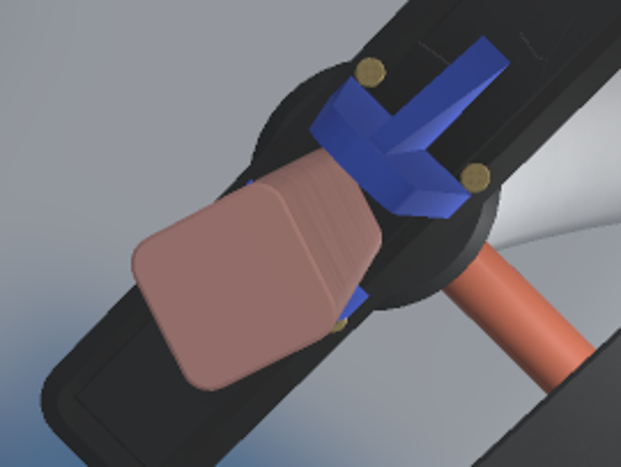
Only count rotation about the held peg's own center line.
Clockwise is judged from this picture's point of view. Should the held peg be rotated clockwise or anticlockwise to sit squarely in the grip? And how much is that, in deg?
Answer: 18.5 degrees anticlockwise

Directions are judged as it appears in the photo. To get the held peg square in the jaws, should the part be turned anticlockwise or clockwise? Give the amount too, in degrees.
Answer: 18.5 degrees anticlockwise

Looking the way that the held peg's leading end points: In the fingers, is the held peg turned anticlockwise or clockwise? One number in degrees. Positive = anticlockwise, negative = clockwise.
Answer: 18.5

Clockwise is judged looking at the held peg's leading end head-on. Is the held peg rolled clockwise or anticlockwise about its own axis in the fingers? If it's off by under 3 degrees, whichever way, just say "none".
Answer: clockwise
